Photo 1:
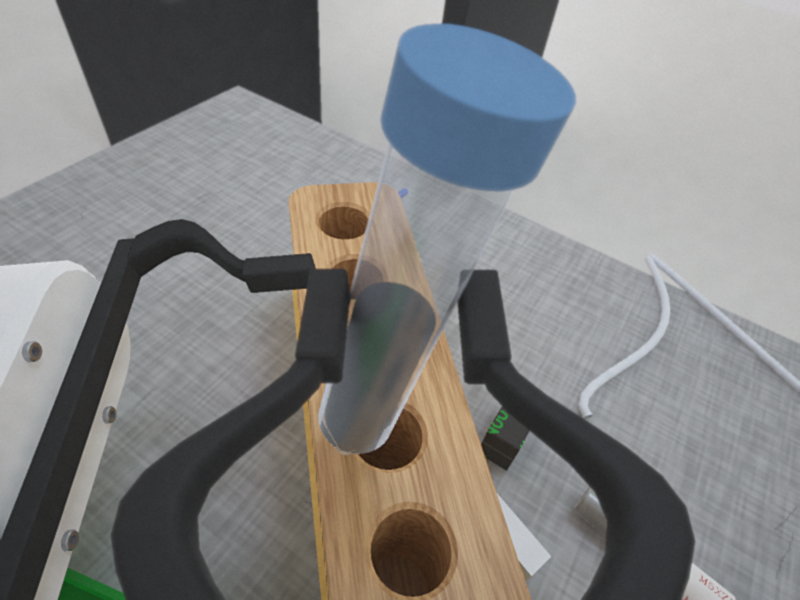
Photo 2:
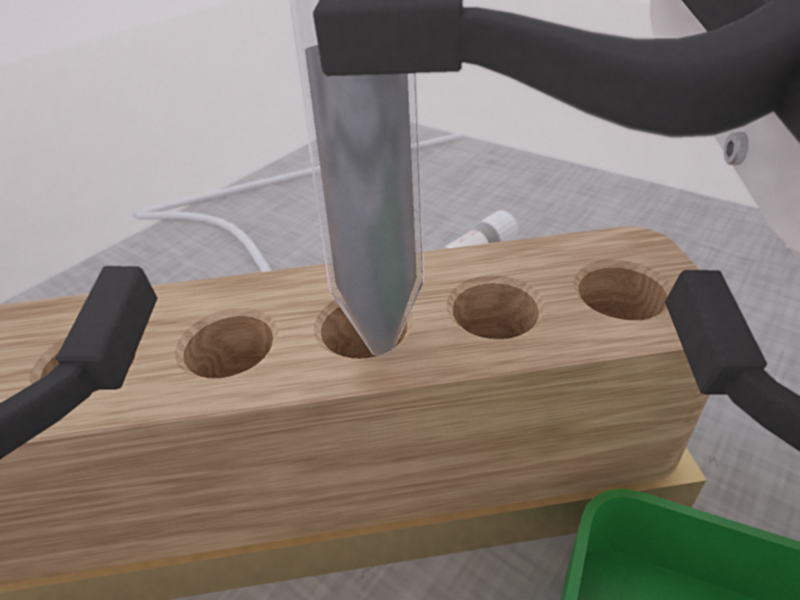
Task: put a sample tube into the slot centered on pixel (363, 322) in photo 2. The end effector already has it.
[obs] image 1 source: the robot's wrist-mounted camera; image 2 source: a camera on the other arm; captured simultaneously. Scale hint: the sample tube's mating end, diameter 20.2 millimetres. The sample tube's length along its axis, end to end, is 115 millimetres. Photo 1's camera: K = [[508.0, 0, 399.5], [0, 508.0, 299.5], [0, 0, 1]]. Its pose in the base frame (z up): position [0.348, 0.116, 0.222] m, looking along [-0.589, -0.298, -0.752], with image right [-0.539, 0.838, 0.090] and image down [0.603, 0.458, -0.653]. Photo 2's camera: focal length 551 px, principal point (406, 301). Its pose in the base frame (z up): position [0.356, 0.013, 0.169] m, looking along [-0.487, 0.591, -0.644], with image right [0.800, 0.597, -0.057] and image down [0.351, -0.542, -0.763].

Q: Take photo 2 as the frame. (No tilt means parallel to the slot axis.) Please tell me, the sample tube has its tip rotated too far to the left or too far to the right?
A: Too far to the left.
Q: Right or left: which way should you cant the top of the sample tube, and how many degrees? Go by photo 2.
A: Left, 2 degrees
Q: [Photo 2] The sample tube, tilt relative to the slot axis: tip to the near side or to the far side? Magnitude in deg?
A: 9 deg to the near side
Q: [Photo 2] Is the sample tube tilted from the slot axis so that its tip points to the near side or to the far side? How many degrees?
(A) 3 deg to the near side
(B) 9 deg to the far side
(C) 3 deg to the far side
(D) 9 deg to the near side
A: D
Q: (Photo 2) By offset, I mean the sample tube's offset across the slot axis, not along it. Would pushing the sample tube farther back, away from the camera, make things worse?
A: No
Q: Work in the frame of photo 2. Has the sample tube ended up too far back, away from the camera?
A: No
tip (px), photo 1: (345, 446)
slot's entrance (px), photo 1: (388, 433)
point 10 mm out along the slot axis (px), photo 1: (390, 418)
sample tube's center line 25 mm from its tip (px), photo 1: (360, 405)
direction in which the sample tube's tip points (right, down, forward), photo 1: [-0.24, 0.64, 0.73]
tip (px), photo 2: (382, 350)
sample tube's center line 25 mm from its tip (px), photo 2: (373, 251)
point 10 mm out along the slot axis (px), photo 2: (359, 291)
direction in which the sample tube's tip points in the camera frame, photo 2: [0.05, 0.85, 0.52]
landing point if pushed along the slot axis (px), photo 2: (383, 360)
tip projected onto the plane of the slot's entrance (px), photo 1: (345, 451)
